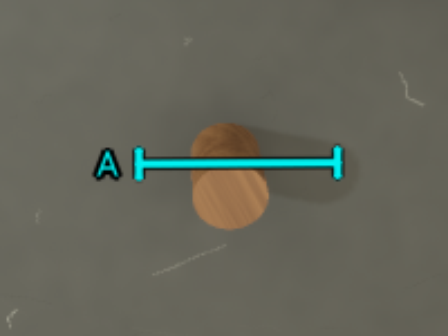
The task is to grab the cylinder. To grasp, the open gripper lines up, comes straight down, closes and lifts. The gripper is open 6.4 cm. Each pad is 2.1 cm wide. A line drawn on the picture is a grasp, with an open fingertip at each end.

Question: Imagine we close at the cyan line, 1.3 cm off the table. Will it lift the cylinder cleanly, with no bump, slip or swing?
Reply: Yes
